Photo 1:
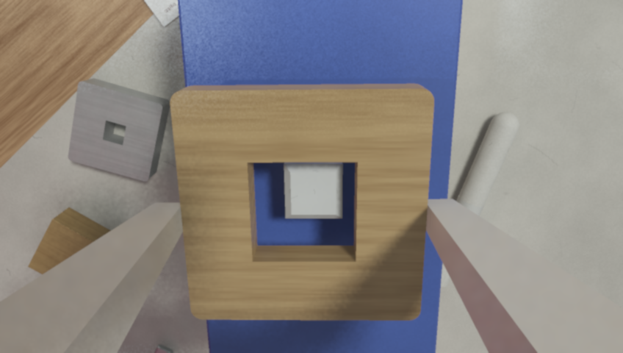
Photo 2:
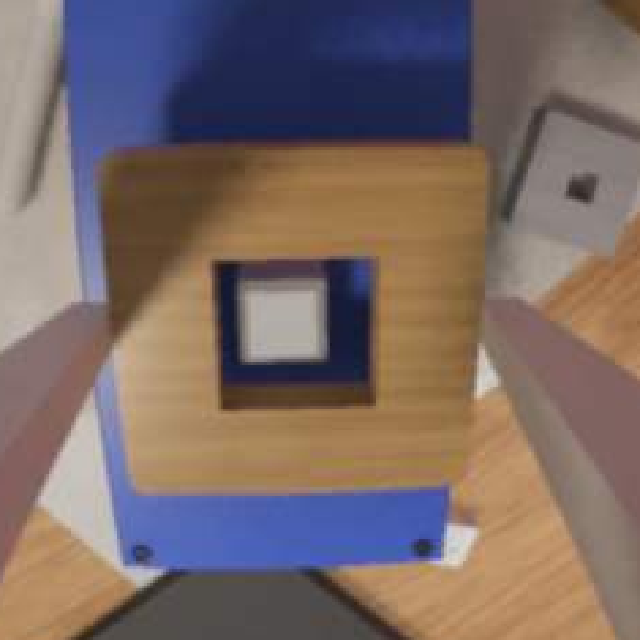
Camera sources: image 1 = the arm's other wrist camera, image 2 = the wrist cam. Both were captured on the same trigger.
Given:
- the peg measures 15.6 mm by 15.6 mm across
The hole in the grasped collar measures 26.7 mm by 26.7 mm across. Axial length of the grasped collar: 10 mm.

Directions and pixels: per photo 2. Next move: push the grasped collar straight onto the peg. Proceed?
Yes. It's lined up and straight, so push it straight on.
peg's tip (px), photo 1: (313, 193)
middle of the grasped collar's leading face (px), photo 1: (304, 200)
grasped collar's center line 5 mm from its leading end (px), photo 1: (303, 206)
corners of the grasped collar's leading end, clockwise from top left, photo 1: (180, 85), (426, 83), (414, 301), (200, 300)
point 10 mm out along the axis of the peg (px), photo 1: (312, 207)
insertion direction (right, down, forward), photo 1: [0.03, -0.31, 0.95]
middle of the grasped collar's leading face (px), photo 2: (295, 316)
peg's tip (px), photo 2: (282, 325)
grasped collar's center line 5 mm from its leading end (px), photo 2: (296, 326)
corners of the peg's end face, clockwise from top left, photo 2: (246, 293), (316, 291), (316, 355), (249, 357)
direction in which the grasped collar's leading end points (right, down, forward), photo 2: [-0.04, -0.29, 0.96]
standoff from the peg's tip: 0.2 mm
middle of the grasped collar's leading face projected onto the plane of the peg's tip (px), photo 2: (295, 315)
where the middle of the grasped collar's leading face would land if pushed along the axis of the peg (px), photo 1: (304, 199)
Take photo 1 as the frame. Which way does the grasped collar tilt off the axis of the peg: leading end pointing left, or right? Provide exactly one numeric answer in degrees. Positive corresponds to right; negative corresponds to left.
0
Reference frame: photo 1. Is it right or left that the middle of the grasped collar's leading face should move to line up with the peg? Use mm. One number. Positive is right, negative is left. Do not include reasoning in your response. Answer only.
2.2
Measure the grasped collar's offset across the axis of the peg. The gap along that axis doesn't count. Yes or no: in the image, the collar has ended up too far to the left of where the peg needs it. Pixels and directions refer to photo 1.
Yes
